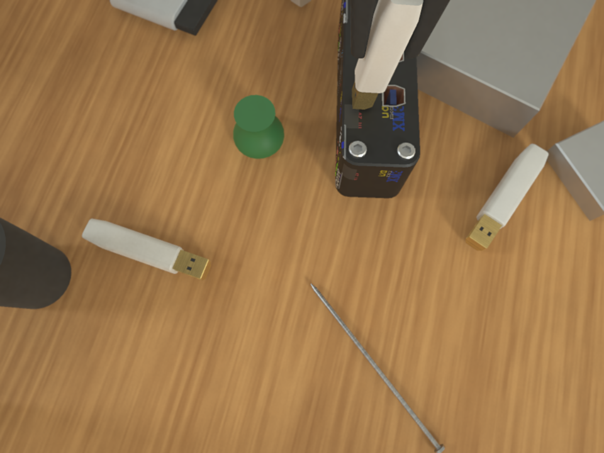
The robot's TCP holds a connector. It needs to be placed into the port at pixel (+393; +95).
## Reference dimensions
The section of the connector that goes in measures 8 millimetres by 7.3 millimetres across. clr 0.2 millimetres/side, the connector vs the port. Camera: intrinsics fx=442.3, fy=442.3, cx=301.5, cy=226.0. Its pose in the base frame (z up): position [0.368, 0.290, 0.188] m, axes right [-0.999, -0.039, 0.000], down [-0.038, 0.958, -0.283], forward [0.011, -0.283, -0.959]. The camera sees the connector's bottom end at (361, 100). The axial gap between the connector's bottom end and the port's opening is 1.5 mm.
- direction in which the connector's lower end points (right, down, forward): [-0.09, 0.28, 0.96]
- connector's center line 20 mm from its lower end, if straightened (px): (369, 65)
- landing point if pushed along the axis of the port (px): (361, 102)
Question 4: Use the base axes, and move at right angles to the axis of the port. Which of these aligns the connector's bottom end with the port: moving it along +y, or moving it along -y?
-y
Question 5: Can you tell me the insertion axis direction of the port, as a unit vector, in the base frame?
[0.00, 0.00, -1.00]
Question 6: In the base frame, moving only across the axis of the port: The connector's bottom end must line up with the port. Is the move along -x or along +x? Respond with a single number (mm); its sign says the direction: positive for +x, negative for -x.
-12.0
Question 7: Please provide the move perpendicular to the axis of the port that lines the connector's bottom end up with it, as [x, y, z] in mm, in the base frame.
[-12.0, -3.2, 0.0]
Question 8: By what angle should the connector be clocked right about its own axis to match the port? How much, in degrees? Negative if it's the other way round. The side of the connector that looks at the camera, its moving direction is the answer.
-2
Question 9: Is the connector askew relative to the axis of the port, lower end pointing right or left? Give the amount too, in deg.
5 degrees left
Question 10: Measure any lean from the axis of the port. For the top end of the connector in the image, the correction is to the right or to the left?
left
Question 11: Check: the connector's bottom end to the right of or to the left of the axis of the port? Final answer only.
left
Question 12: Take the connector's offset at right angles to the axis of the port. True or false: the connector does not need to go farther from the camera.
False
